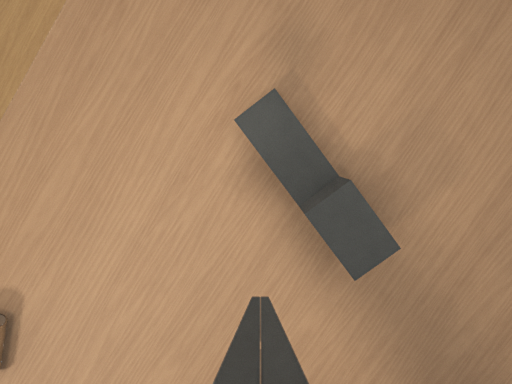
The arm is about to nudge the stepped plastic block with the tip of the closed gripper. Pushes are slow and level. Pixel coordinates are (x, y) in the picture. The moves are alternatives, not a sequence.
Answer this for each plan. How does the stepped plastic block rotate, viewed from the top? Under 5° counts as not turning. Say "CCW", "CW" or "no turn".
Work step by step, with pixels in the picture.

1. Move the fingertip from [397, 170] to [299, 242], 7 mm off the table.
Center of mass: [327, 202]
Looking along the push, its line passes 18 mm left of the center of mass.
Pushing on the left turns it clockwise.
Answer: CW

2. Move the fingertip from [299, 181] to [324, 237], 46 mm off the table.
Center of mass: [327, 202]
Looking along the push, its line passes 16 mm right of the center of mass.
Pushing on the right turns it counterclockwise.
Answer: CCW

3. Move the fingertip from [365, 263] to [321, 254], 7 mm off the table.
Center of mass: [327, 202]
Looking along the push, its line passes 50 mm left of the center of mass.
Pushing on the left turns it clockwise.
Answer: CW
